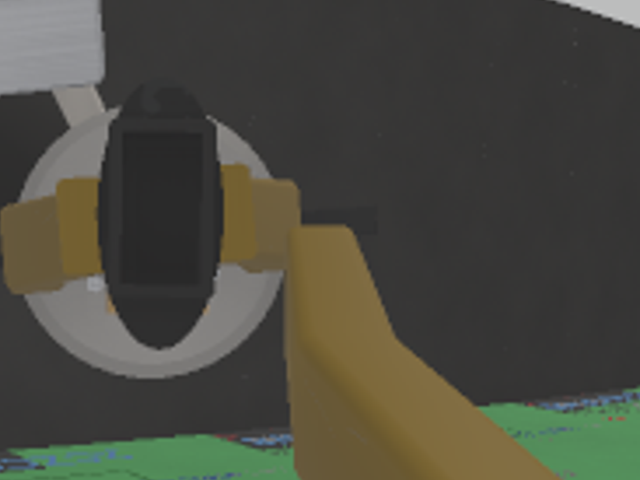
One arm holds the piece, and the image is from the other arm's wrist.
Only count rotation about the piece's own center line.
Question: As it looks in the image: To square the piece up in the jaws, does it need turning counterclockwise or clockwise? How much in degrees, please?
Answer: 6° counterclockwise
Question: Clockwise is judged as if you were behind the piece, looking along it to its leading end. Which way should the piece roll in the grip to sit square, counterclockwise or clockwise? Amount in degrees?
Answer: 6° clockwise
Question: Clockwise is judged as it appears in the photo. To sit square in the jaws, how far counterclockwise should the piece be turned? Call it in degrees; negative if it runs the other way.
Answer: 6
